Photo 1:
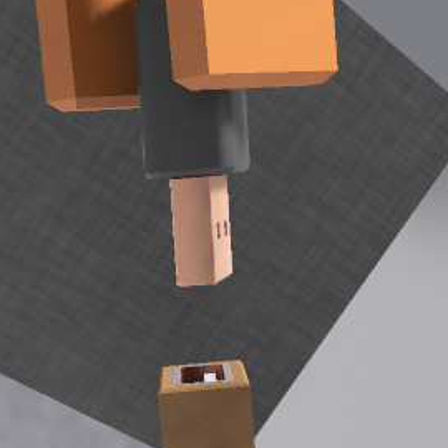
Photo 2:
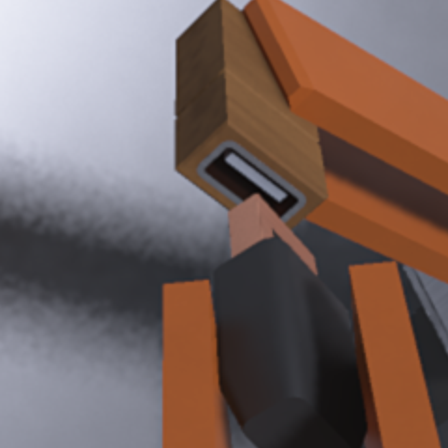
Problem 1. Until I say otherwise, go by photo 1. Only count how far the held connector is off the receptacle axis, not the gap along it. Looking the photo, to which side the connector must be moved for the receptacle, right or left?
Left
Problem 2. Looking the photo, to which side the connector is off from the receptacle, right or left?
Right
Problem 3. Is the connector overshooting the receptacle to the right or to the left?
right
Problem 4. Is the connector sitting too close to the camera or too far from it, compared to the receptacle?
Too close
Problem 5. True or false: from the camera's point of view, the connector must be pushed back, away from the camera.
True
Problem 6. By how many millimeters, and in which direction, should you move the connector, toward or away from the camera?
1.3 mm away from the camera
